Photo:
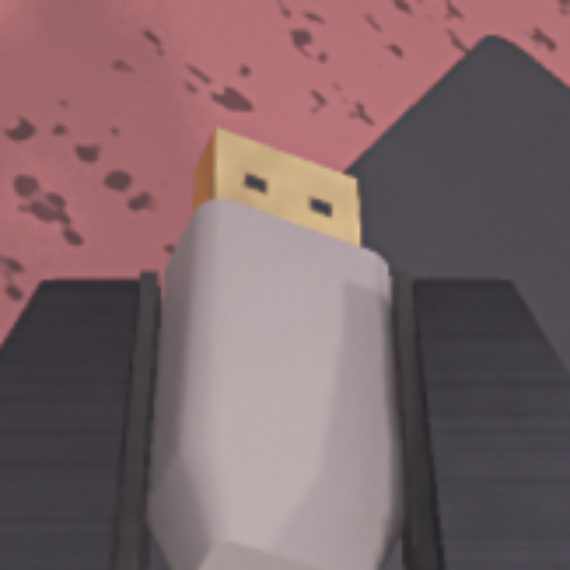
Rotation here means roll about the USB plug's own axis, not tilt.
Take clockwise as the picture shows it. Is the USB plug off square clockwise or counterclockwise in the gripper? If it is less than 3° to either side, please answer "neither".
clockwise
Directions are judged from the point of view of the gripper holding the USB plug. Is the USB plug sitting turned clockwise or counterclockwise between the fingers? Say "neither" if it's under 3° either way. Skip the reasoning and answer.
clockwise
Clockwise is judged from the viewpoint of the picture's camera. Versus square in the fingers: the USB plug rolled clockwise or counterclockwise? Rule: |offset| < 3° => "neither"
clockwise
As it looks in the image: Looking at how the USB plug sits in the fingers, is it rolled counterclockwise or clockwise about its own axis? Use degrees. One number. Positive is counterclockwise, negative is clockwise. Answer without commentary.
-24
